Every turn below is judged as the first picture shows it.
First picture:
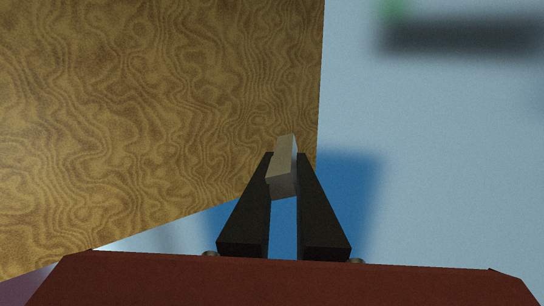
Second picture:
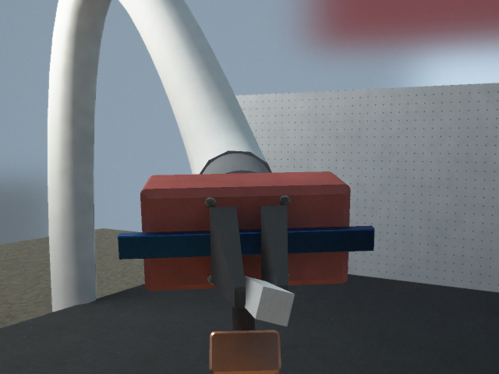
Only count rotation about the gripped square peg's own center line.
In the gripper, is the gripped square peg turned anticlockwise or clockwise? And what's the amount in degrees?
16° anticlockwise
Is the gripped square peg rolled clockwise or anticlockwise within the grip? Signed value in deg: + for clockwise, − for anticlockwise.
-16
